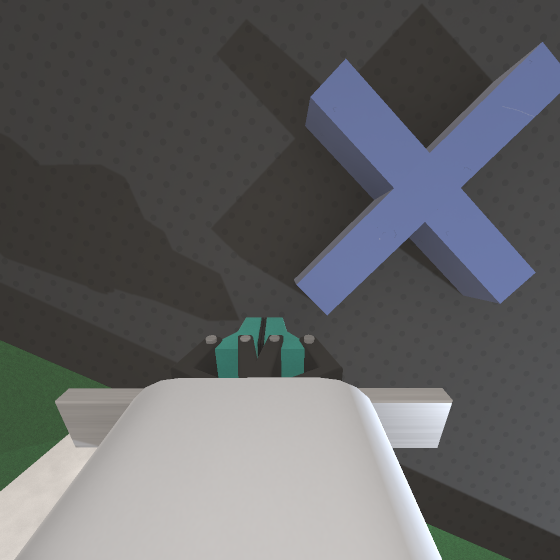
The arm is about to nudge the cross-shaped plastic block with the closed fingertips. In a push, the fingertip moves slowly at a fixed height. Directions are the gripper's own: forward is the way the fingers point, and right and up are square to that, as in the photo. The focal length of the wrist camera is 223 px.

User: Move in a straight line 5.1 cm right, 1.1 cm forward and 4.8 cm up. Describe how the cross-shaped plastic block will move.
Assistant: It slides along with almost no turn.
